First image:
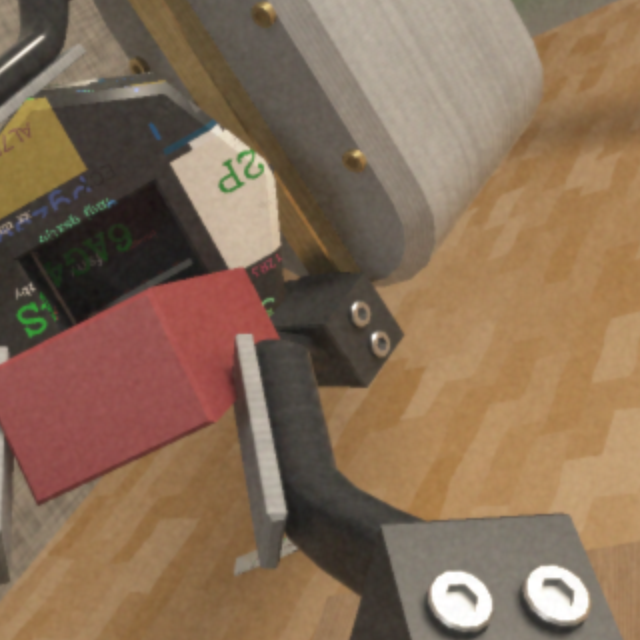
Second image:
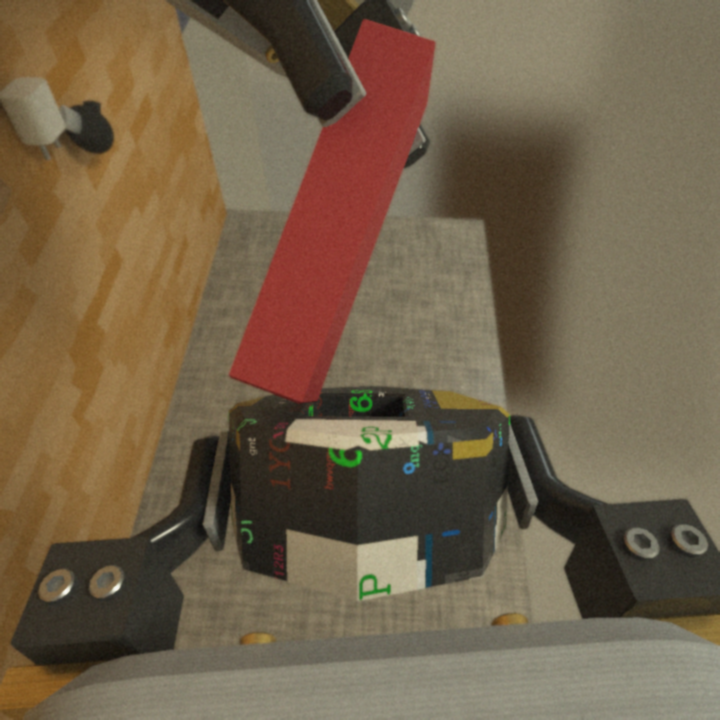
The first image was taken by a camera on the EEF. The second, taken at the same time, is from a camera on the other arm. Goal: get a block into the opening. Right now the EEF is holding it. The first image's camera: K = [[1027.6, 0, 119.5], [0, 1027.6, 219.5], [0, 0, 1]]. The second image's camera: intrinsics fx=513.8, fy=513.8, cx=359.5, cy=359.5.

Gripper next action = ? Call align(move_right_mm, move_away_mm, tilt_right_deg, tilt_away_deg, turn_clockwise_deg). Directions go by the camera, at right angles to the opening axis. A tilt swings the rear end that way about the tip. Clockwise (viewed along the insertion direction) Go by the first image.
align(-11.9, -14.3, 12, 18, -1)
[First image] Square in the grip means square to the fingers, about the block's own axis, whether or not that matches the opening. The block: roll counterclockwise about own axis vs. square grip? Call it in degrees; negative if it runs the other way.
24
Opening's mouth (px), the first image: x=115, y=273
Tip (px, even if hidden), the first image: x=209, y=332
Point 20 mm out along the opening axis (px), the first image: x=122, y=306
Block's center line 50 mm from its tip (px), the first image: x=144, y=368
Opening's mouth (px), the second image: x=357, y=403
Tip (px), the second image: x=276, y=391
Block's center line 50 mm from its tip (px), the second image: x=359, y=168
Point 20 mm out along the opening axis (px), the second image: x=357, y=313
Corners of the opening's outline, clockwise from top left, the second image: x=319, y=393, x=402, y=394, x=405, y=416, x=300, y=415
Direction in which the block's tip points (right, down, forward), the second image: [-0.35, 0.94, -0.04]
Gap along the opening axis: 4 mm
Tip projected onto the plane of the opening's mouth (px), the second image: x=276, y=410
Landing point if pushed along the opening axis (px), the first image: x=205, y=325
